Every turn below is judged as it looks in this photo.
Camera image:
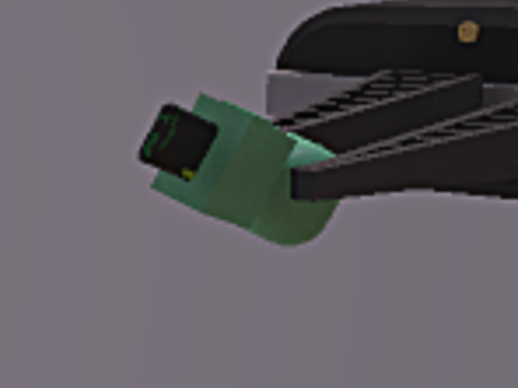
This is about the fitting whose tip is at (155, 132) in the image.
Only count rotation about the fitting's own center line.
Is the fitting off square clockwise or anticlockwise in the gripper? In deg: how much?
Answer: Clockwise, 17.4°
